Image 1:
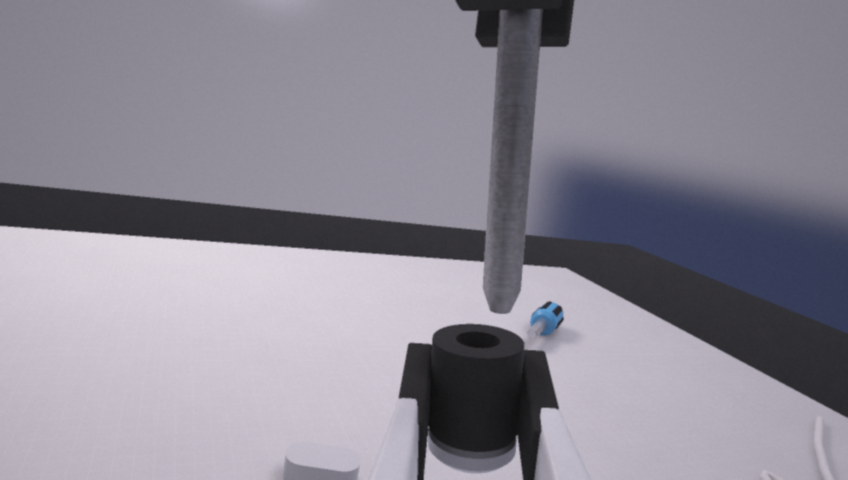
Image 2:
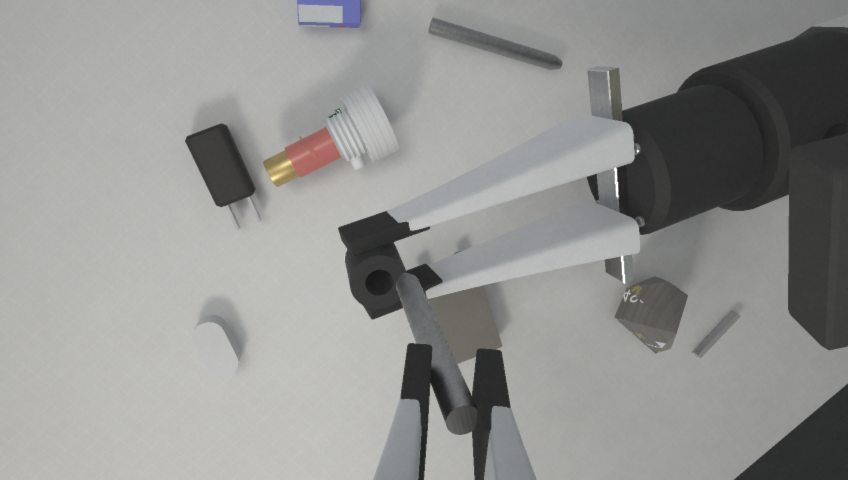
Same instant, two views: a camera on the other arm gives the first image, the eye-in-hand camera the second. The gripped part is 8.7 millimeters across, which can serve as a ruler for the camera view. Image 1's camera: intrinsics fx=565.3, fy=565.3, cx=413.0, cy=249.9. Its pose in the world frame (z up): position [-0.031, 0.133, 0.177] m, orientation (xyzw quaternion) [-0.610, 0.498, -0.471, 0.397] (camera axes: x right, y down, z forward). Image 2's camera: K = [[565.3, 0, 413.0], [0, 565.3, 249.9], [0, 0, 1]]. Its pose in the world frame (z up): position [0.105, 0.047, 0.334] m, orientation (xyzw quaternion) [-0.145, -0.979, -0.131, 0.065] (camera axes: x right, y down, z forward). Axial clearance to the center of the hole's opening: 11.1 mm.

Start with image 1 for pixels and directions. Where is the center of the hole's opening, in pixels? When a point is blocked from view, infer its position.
(478, 339)
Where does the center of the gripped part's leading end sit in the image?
(500, 310)
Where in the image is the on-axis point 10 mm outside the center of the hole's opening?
(480, 301)
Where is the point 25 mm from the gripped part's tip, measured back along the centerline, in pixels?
(507, 202)
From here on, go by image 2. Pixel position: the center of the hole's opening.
(379, 282)
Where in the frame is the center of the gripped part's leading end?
(405, 278)
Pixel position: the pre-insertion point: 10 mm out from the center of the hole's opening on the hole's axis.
(382, 294)
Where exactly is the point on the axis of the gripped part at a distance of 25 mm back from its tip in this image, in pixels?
(418, 310)
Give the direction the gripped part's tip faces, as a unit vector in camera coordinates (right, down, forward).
[-0.19, -0.38, 0.91]
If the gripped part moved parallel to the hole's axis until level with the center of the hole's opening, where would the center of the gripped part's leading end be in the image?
(400, 266)
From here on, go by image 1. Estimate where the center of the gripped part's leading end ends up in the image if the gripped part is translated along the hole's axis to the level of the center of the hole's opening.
(496, 355)
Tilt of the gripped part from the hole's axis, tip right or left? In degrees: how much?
0 degrees
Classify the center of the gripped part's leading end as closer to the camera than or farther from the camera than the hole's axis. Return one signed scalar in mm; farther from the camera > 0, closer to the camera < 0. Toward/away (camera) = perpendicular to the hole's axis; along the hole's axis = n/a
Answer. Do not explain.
-9.0
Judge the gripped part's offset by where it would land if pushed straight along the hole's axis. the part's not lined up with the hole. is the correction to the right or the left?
to the left
